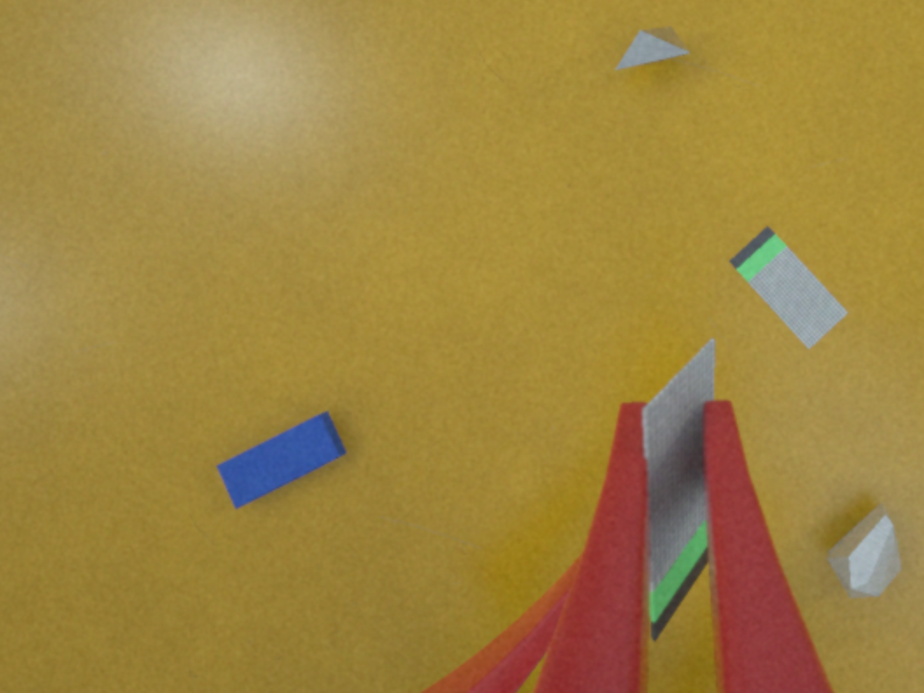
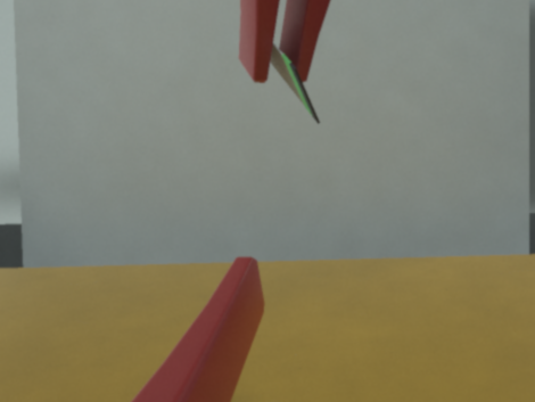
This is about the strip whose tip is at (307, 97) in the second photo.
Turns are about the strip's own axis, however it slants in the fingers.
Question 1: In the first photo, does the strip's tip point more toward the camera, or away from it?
away
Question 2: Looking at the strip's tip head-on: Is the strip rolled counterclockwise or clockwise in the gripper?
counterclockwise
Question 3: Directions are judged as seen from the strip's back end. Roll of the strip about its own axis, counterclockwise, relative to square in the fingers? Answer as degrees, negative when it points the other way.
-31
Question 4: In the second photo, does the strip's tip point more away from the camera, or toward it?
toward
